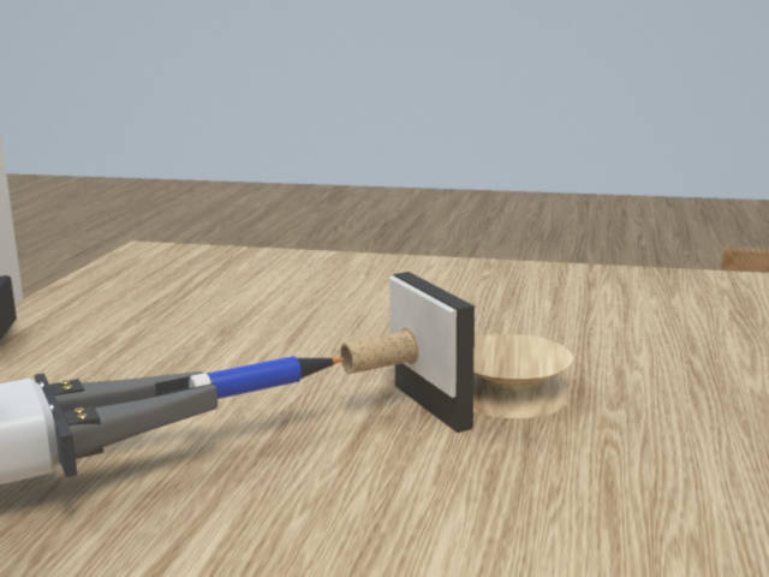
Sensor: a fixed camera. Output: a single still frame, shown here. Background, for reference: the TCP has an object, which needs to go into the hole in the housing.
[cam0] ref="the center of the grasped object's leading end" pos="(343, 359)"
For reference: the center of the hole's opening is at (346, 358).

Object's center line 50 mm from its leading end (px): (270, 374)
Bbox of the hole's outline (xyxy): [340, 345, 352, 371]
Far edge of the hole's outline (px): (341, 359)
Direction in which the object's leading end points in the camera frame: [0.89, -0.15, 0.44]
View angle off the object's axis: 67°
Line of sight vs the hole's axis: 67°
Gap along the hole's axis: 2.2 mm
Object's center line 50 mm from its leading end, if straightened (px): (270, 374)
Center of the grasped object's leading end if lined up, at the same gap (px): (343, 359)
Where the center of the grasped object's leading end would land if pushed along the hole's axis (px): (346, 358)
